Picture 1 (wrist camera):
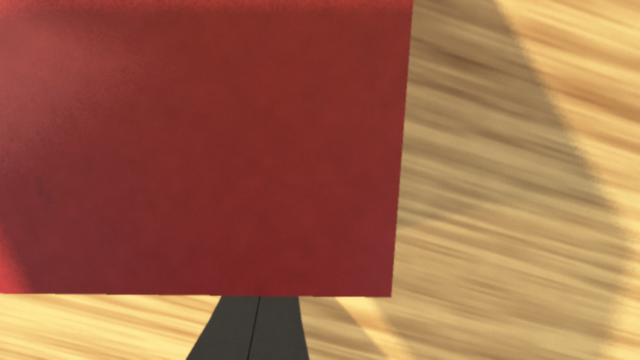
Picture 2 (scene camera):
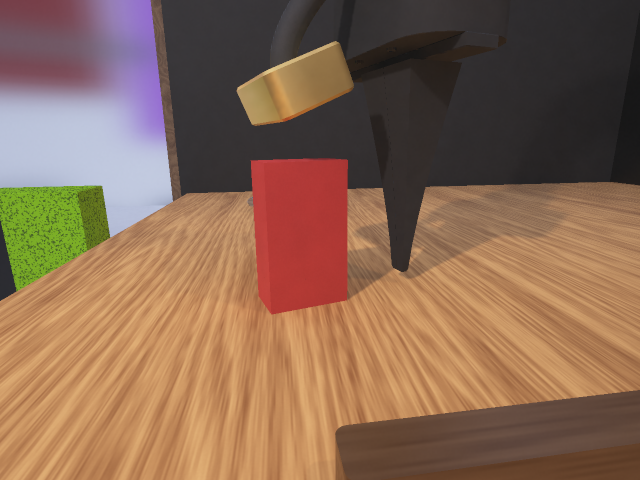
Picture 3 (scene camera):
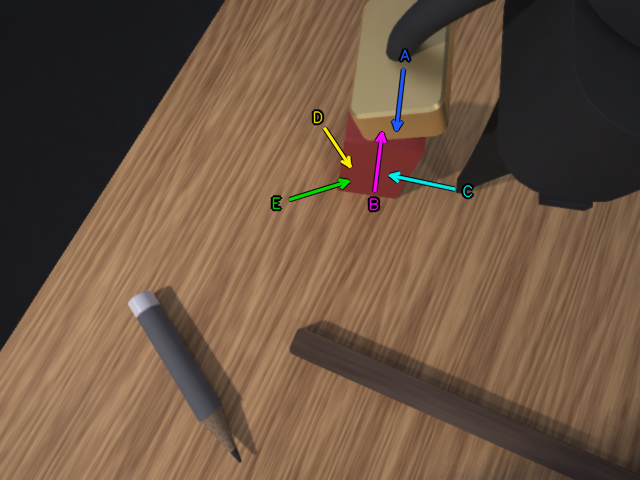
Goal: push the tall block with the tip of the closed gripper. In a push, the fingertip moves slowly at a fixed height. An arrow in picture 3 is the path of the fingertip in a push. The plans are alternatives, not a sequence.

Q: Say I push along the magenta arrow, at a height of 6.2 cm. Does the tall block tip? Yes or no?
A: Yes

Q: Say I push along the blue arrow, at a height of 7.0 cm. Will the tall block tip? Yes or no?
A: Yes

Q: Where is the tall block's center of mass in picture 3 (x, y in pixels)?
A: [376, 155]
